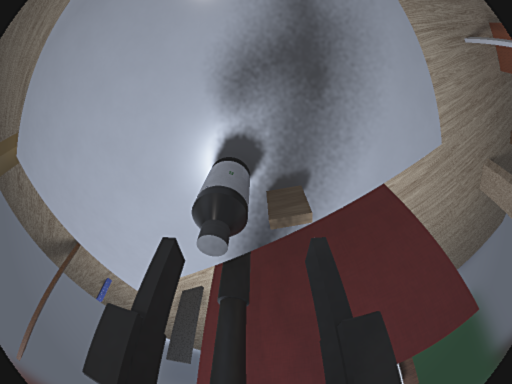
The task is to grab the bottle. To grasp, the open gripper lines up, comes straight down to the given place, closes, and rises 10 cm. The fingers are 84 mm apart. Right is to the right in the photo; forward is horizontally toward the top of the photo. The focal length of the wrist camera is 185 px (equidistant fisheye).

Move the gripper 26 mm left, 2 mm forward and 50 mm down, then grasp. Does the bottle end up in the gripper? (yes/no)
no
